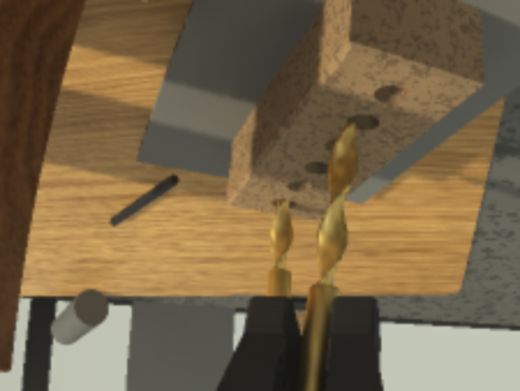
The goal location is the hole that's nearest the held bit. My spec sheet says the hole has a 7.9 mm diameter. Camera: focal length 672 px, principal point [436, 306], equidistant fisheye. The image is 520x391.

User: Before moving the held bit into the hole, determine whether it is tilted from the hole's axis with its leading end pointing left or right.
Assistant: Right
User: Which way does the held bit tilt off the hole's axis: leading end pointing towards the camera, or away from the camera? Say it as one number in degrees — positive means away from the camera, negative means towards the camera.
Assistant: -1.4
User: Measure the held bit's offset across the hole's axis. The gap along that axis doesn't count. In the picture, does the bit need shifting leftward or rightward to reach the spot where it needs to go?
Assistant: It needs shifting rightward.
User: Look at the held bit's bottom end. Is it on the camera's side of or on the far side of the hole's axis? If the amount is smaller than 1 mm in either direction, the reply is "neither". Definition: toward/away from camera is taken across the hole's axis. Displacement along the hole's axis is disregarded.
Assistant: Far side
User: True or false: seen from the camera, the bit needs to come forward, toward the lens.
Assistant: True
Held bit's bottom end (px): [349, 129]
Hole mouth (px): [363, 122]
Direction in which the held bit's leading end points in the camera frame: [0.09, -0.97, 0.23]
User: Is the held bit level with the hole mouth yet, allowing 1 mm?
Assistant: Yes
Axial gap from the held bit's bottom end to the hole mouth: 0 mm
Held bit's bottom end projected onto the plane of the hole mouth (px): [349, 127]
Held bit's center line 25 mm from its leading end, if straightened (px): [345, 223]
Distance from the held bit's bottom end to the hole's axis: 4 mm
